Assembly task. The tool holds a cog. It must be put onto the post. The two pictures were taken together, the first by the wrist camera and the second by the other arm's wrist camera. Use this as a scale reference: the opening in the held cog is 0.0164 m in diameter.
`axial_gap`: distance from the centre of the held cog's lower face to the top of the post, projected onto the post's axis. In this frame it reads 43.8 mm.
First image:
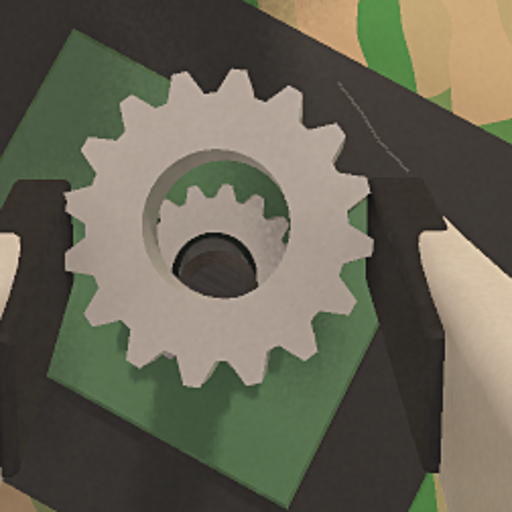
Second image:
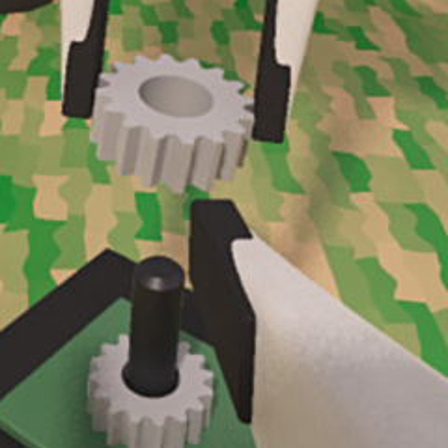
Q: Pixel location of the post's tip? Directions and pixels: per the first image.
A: (217, 294)
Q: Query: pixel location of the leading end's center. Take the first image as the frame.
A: (224, 228)
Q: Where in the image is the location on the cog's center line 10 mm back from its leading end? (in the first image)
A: (217, 225)
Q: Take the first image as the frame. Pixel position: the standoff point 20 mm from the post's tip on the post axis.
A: (219, 307)
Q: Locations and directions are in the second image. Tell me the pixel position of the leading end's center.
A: (166, 143)
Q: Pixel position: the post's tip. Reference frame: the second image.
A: (159, 266)
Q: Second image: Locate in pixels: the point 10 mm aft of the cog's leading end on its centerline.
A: (174, 106)
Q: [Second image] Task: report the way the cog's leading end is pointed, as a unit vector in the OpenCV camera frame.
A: [-0.10, 0.84, 0.54]
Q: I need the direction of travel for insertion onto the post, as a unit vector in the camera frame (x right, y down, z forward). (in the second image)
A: [-0.02, 0.89, 0.46]
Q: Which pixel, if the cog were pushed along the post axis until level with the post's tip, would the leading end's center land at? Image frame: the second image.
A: (154, 296)
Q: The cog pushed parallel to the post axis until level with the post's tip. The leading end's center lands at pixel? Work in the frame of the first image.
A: (218, 218)
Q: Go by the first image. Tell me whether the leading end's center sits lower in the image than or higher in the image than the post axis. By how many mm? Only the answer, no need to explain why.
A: Higher, 11.6 mm
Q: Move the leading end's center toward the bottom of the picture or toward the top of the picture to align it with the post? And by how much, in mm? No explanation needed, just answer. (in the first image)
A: Down, 11.6 mm
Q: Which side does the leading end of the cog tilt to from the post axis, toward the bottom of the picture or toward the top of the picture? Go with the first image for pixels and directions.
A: Down
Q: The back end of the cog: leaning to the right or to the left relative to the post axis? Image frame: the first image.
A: Left
